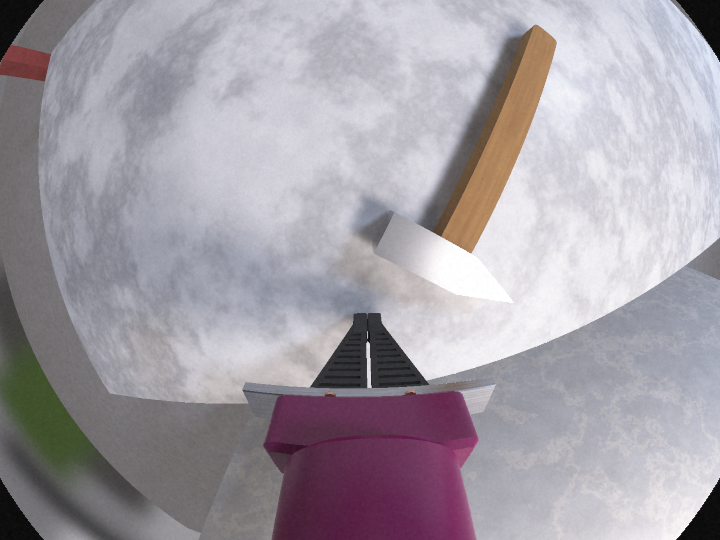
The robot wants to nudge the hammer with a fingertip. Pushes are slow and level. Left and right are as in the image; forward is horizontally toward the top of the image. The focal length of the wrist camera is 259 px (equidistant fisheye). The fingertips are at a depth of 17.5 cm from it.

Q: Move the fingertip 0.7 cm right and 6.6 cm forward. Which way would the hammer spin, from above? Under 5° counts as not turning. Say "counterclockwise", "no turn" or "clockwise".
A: clockwise

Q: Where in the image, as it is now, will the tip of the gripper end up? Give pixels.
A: (379, 221)

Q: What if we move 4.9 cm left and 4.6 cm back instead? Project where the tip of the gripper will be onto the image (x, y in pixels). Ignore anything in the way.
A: (302, 369)

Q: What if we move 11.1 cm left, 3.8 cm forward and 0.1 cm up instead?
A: (211, 264)
